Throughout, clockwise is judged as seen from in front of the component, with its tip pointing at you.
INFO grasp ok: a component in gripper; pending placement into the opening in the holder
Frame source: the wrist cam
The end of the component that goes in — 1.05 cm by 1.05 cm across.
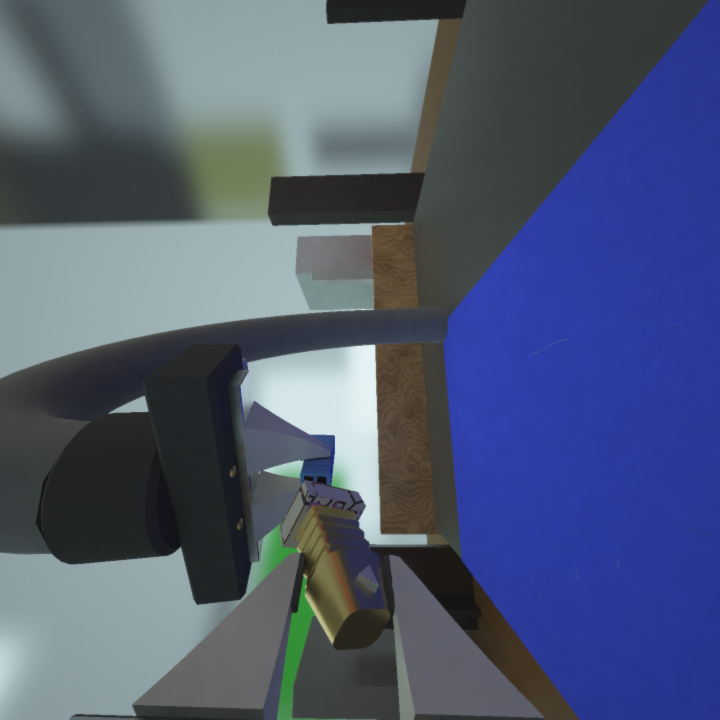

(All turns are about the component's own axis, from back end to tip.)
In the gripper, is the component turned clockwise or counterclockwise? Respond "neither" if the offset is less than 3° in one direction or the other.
Counterclockwise
